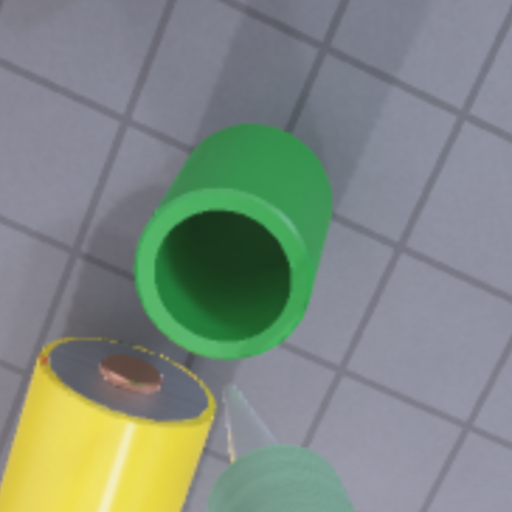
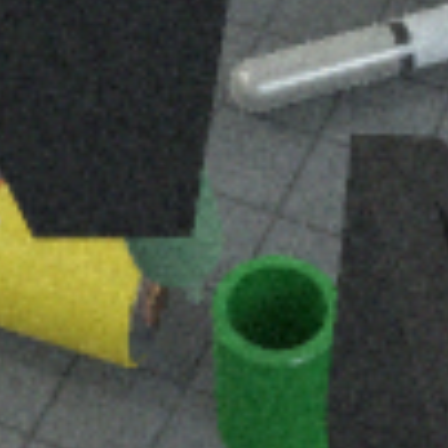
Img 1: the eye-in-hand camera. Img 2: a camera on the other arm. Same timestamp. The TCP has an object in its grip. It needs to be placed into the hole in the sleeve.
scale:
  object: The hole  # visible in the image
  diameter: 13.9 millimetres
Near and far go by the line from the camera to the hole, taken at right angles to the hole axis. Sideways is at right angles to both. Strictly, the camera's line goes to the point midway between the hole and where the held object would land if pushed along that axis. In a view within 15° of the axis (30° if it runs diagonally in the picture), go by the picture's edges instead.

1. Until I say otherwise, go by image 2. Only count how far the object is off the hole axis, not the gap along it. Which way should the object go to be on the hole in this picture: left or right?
right
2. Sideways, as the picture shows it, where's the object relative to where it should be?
Too far left
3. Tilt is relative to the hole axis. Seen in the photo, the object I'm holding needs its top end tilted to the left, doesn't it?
No
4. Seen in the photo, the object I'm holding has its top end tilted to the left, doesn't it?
Yes
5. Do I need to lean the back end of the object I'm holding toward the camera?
No.
